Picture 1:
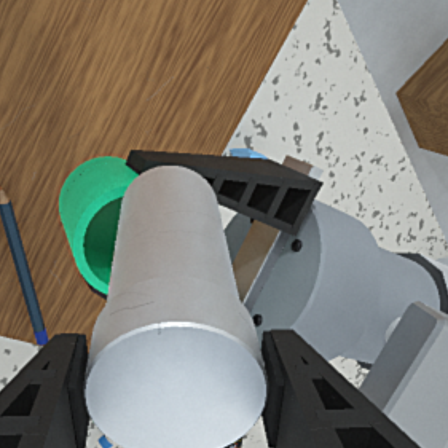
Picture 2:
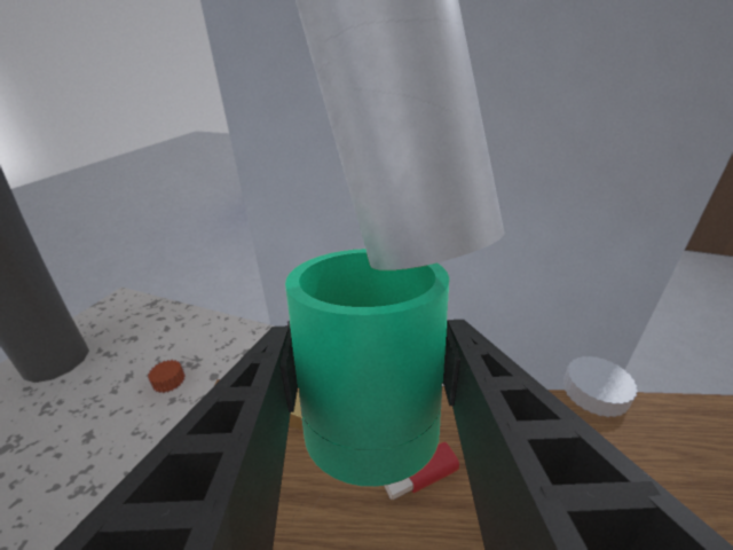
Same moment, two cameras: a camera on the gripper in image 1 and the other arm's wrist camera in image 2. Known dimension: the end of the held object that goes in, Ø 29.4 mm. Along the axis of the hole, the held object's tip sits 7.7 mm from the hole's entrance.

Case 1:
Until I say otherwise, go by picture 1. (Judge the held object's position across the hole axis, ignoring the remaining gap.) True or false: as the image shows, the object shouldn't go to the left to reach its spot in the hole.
False
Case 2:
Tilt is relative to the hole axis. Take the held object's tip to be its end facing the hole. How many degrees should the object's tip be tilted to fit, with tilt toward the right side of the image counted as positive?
-15°
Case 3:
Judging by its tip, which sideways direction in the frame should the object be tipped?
Left
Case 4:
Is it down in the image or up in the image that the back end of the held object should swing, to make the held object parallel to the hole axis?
up
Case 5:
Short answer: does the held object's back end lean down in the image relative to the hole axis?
yes
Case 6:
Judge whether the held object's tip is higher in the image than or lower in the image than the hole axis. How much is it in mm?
higher, 11.9 mm
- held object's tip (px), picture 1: [169, 212]
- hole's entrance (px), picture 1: [133, 243]
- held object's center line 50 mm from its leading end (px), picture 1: [172, 307]
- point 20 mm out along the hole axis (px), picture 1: [148, 267]
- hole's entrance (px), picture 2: [367, 275]
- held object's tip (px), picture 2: [434, 247]
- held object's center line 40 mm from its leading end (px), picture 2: [387, 53]
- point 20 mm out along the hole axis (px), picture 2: [364, 190]
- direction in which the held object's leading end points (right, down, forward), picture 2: [0.27, 0.94, 0.22]
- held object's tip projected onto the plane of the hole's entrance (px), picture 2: [433, 279]
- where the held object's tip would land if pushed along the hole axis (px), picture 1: [162, 205]
